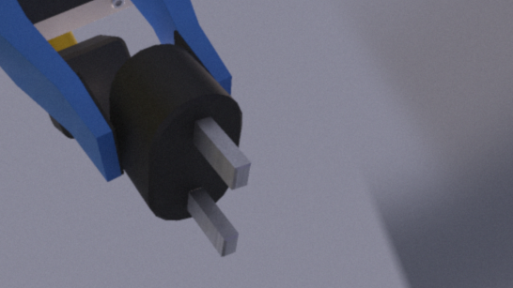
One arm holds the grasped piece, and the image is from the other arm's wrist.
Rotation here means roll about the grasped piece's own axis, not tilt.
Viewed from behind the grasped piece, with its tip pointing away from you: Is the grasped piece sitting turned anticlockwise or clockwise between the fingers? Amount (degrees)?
11 degrees anticlockwise
